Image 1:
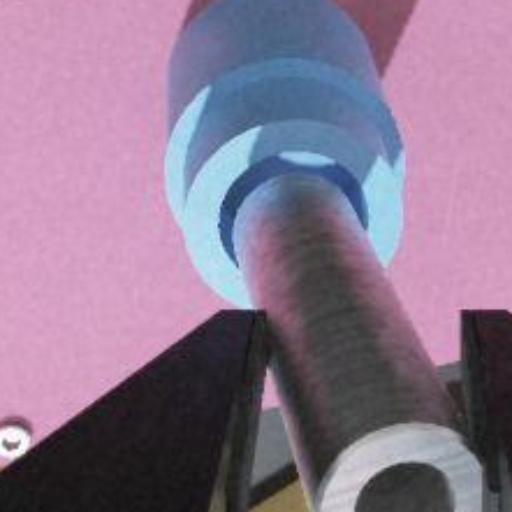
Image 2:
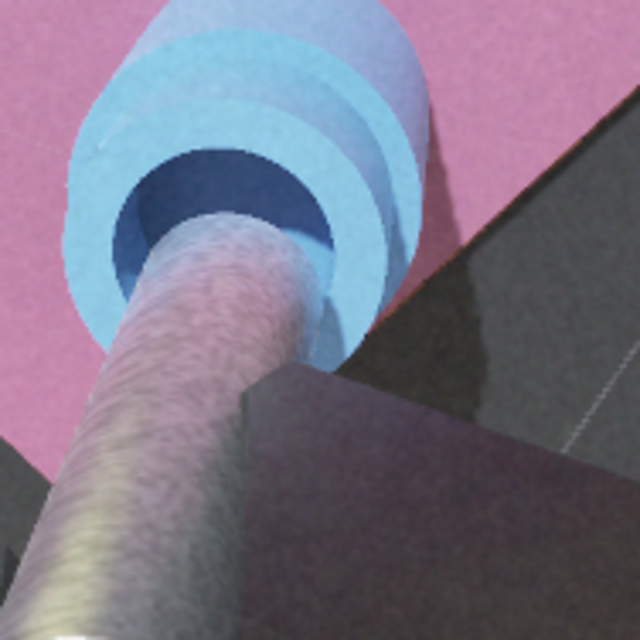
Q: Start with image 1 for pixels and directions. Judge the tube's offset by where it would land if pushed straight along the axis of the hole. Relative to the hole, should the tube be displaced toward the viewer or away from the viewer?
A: Away from the viewer
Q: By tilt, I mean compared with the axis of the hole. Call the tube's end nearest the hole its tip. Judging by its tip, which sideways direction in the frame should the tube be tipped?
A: Right
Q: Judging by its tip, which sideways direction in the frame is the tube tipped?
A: Left
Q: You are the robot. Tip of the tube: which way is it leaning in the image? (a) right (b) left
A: b
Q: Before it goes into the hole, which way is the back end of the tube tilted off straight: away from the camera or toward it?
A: The back end is tilted 4° toward the camera.
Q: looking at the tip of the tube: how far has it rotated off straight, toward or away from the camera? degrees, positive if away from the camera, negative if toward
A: +4°
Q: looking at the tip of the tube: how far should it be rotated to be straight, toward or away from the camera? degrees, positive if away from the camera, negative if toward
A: -4°
